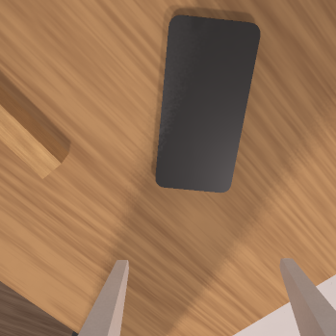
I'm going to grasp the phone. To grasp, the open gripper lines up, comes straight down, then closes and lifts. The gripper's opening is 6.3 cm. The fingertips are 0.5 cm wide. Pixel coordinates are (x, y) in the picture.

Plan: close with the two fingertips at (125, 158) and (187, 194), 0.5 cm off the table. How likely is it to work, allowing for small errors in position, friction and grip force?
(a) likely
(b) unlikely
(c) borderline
b
